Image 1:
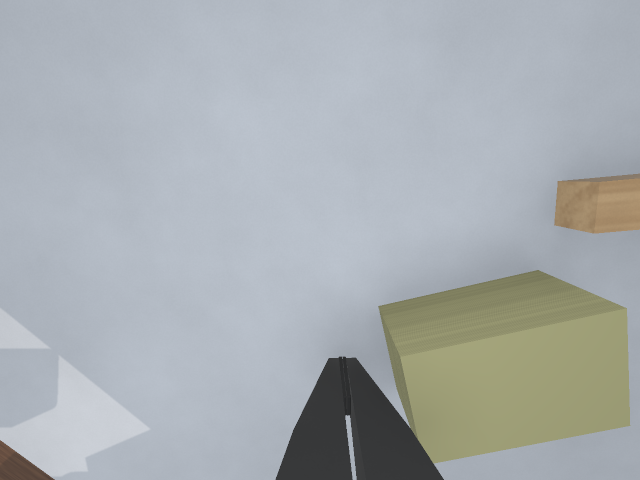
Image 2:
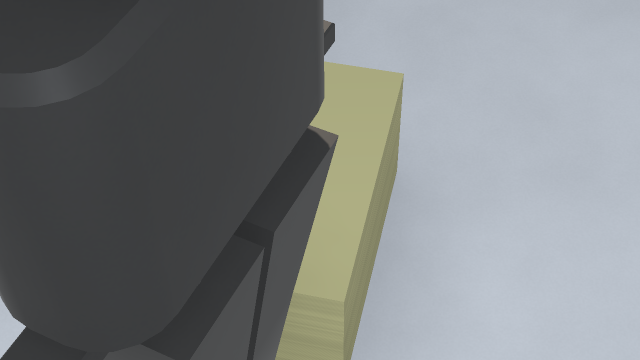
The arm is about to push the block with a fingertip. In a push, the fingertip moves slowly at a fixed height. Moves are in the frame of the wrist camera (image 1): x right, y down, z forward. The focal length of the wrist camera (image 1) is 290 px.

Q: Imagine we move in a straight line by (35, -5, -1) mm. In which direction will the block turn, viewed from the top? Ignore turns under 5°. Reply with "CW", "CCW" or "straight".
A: straight

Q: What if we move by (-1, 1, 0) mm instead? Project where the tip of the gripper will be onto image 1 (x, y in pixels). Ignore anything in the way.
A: (339, 367)
